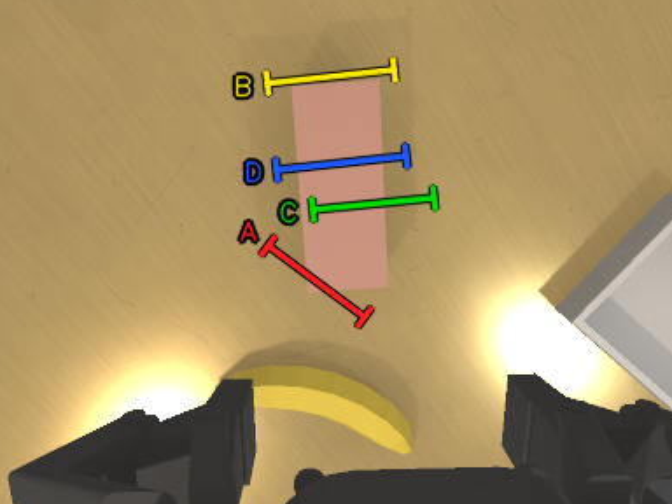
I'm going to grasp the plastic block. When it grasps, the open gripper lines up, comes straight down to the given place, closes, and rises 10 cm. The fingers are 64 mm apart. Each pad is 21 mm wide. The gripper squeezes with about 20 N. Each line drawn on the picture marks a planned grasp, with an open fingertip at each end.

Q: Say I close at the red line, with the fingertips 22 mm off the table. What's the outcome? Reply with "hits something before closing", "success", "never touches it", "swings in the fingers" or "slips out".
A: slips out
